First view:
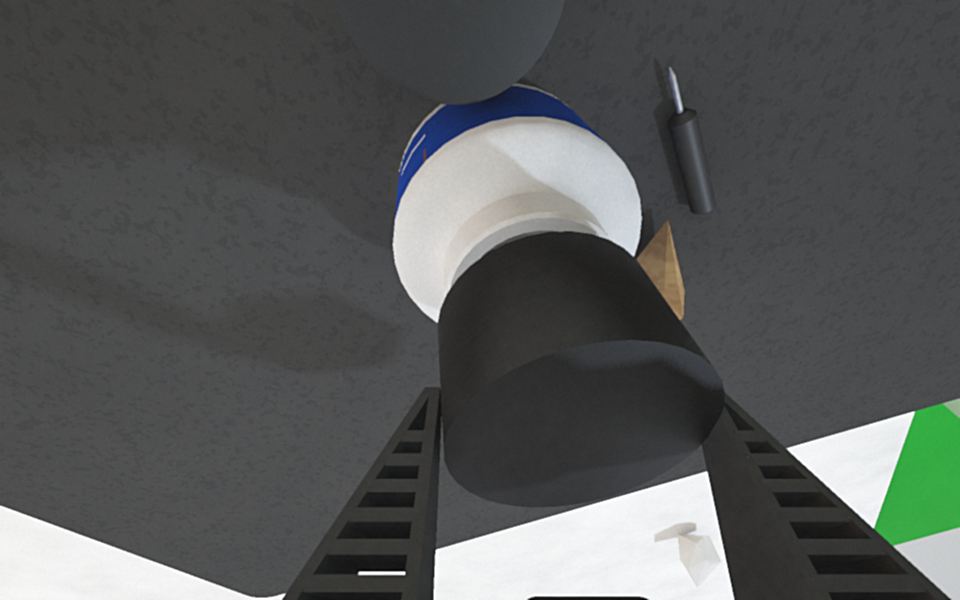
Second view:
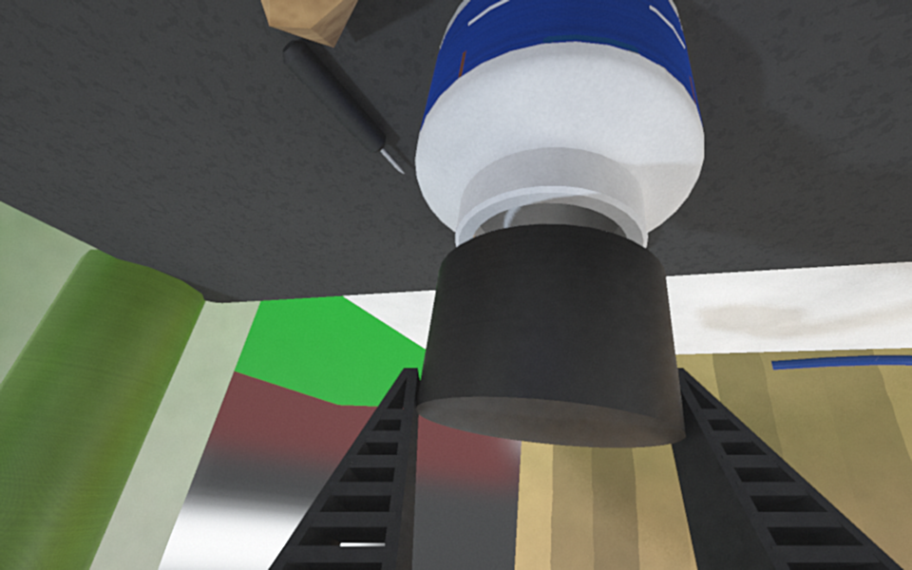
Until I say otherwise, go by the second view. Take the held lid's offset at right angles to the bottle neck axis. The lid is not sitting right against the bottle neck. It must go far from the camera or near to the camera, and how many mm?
Far from the camera, by 0.6 mm.
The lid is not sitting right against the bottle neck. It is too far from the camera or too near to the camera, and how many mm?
Too near to the camera, by 0.6 mm.
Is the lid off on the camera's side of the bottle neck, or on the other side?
the camera's side
